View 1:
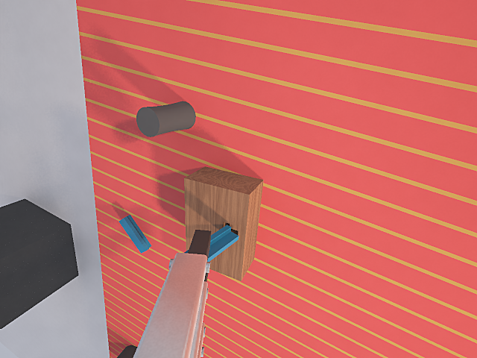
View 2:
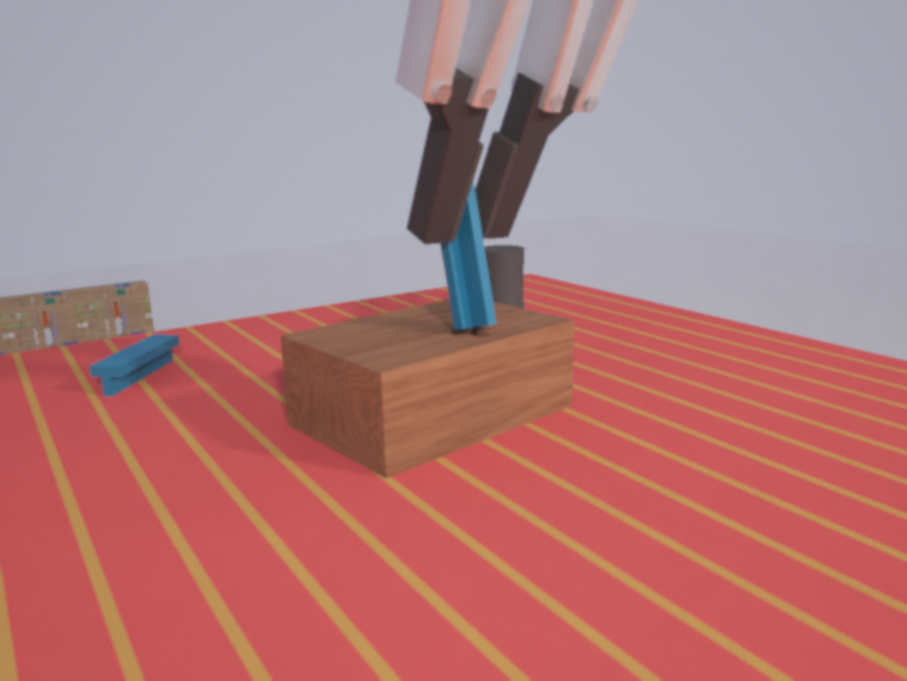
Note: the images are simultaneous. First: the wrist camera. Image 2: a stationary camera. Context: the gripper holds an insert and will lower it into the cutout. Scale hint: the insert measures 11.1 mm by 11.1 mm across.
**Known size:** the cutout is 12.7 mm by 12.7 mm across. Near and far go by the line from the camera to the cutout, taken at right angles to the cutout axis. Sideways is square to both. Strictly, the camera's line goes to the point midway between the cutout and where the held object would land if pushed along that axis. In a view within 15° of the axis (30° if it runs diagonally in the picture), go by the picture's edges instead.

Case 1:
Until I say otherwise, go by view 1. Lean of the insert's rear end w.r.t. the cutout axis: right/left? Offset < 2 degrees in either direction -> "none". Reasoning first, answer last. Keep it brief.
Leading end at (232,234)
20 mm back along its center line: (213,247)
If it were straight, that would be at (219,250)
The difference has a component of 6.2 px left
At about 1.53 px/mm, that's 6.2 / 1.53 = 4.1 mm
Its rear end leans asin(4.1 / 20) = 12° that way, so its leading end points right
=> left
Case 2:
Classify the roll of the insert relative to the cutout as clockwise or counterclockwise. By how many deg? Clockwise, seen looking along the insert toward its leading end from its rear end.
clockwise, 1 degree
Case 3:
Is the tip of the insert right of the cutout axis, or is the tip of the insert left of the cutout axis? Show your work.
Leading end at (232,234), cutout at (230,231)
Gap along the axis ≈ 2.7 mm
Pushed straight in, it lands at (234,232)
Its miss has a component of 3.8 px right
Scale that way ≈ 1.37 px/mm
Offset = 3.8 / 1.37 = 2.8 mm
=> right
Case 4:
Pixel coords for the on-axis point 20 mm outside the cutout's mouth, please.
(217,246)
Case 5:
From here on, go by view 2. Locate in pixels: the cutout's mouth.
(472,332)
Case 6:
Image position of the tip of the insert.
(480,325)
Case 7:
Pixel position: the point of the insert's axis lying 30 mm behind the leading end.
(463,226)
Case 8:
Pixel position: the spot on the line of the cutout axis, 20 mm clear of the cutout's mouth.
(472,267)
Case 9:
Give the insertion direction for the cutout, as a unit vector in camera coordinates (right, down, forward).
[0.02, 0.96, 0.28]
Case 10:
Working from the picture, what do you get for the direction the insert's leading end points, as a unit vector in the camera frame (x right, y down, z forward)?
[0.17, 0.98, 0.10]
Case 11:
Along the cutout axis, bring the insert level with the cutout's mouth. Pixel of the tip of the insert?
(480,334)
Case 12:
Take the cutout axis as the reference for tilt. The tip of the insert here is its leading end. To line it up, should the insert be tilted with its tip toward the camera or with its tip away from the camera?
Tilt it 10° with its tip away from the camera.
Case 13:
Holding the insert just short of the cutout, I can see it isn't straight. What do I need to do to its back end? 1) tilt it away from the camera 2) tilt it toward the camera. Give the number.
2
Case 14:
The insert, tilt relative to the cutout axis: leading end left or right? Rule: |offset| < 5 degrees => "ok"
right
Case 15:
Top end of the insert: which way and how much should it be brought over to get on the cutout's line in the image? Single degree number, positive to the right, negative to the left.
9°
